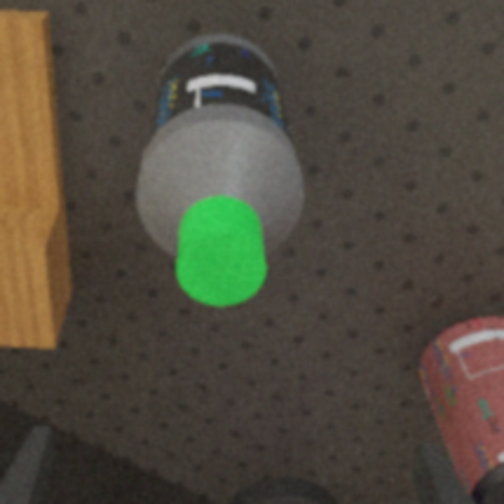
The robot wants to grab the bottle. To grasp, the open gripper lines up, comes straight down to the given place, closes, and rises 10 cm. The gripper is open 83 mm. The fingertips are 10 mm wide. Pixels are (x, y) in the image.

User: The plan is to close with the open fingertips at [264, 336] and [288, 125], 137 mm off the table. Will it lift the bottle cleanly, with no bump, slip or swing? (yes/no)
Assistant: no
